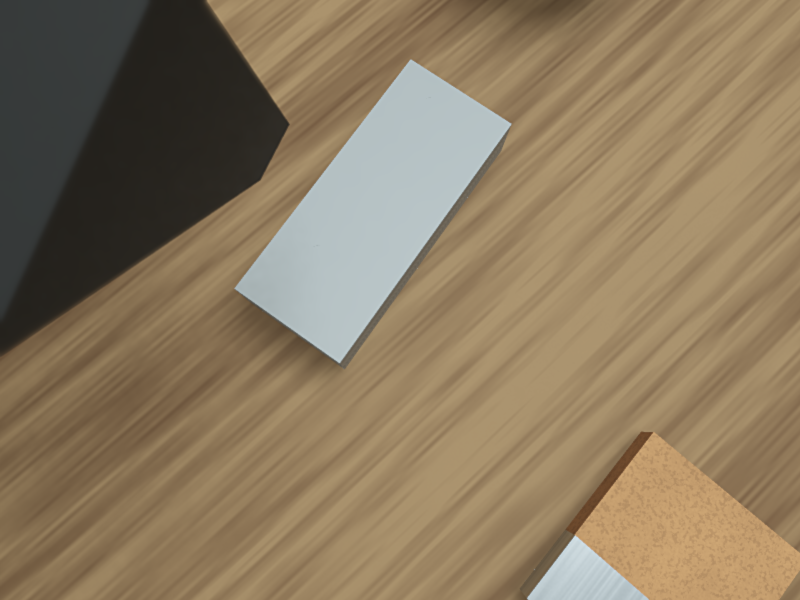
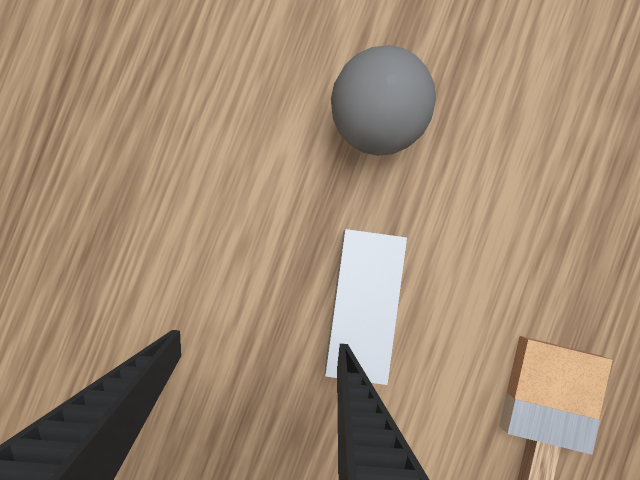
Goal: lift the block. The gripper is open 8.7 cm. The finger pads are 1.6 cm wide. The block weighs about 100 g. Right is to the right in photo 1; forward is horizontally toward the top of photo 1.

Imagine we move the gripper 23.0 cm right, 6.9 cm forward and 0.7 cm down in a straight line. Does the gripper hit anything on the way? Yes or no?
No
